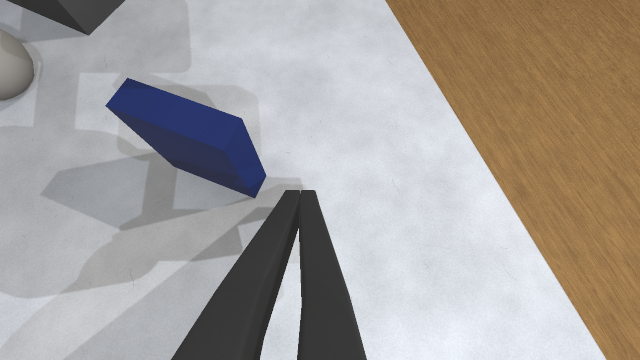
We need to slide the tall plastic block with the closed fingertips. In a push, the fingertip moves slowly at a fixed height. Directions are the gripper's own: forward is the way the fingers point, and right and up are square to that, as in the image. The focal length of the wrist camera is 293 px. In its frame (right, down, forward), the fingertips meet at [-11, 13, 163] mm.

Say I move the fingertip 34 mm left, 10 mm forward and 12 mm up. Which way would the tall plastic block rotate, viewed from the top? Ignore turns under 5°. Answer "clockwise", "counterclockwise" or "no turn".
no turn

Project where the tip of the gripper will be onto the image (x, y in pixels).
[241, 176]

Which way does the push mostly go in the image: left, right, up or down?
left

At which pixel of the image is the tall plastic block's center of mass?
[201, 147]
